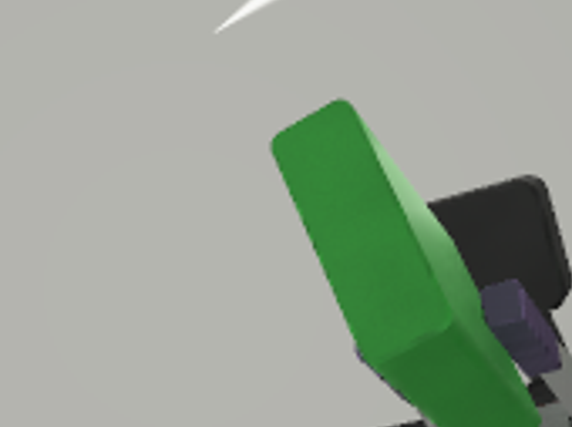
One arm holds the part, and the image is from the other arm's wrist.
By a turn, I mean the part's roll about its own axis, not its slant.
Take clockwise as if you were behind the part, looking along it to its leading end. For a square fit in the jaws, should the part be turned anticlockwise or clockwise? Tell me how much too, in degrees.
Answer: 15° anticlockwise
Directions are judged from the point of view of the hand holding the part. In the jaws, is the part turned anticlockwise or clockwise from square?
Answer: Clockwise
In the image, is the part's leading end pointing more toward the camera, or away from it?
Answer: Toward
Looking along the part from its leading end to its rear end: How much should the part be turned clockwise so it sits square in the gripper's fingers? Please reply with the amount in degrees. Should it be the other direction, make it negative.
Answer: 15
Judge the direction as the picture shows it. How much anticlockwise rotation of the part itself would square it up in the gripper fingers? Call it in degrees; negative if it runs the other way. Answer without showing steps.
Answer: -15
